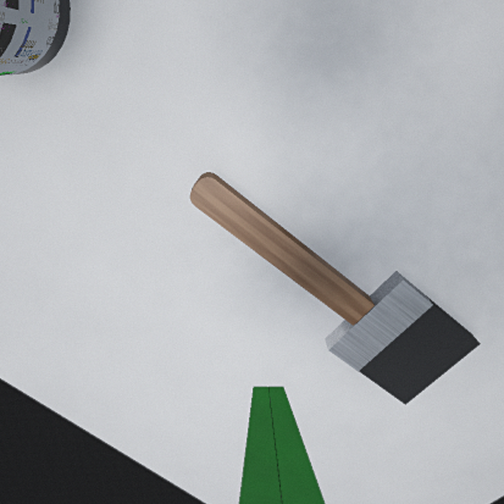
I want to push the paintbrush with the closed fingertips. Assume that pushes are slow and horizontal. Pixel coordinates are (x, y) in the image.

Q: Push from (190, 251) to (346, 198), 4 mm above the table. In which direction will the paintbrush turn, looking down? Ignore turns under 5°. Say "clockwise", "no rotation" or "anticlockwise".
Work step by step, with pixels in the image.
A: In the image, it goes mostly right.
The center of mass is at (361, 310).
The push's line passes above the center of mass.
Pushing right, above the center of mass, turns it clockwise.
Answer: clockwise
